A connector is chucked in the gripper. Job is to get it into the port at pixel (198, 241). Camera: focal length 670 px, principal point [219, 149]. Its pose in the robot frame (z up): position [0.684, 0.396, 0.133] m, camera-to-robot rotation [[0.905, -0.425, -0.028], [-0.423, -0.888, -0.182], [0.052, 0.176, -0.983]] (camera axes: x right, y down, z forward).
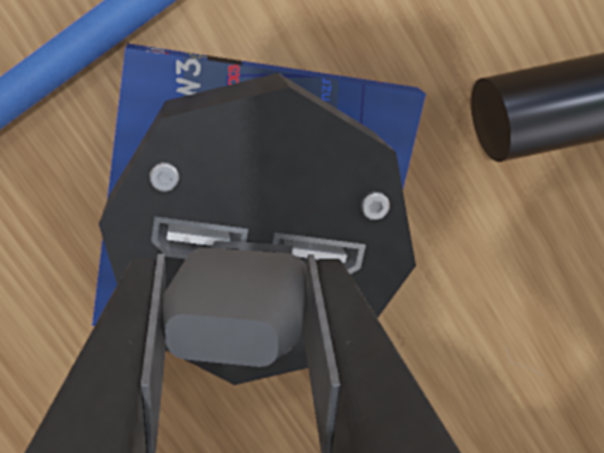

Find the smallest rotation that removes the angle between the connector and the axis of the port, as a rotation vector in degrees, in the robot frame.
[8, 11, 1]

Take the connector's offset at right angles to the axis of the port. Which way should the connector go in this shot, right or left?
It should go left.

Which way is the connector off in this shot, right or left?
It's off to the right.

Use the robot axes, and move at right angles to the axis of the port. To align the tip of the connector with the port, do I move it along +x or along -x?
-x

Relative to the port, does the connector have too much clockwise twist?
No.

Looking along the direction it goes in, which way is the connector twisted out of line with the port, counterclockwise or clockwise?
It's twisted 9.2° counterclockwise out of line.

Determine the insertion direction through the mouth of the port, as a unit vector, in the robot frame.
[0.05, 0.07, -1.00]

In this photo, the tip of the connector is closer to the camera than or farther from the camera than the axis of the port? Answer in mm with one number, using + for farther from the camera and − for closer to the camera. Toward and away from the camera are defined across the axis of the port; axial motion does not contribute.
2.9

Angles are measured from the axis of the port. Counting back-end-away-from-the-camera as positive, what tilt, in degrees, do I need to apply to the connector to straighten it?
4.1 degrees

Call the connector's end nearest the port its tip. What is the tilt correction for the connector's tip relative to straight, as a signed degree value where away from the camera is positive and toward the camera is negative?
-4.1°

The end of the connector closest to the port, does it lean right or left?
It leans right.

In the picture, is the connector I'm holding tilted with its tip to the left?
No
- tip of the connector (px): [253, 254]
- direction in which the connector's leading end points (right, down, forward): [0.19, -0.21, 0.96]
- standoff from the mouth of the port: 1.8 mm
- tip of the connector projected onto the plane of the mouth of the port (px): [252, 250]
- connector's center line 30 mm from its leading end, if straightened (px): [273, 347]
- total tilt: 13.3°
